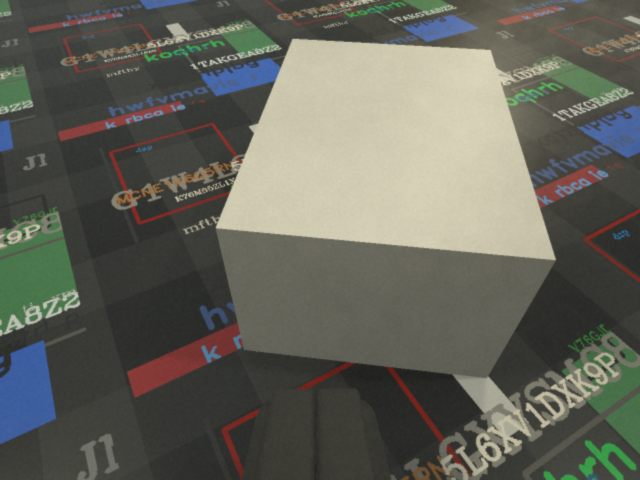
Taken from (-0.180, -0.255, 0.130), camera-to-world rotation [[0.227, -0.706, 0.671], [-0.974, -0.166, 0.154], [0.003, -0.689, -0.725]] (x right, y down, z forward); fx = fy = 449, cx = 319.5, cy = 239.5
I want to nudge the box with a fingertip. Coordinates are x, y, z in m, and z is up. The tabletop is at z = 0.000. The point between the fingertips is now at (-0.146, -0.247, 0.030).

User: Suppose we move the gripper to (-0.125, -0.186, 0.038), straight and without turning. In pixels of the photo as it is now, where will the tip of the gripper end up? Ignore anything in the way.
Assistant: (100, 293)

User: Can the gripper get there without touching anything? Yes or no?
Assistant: Yes
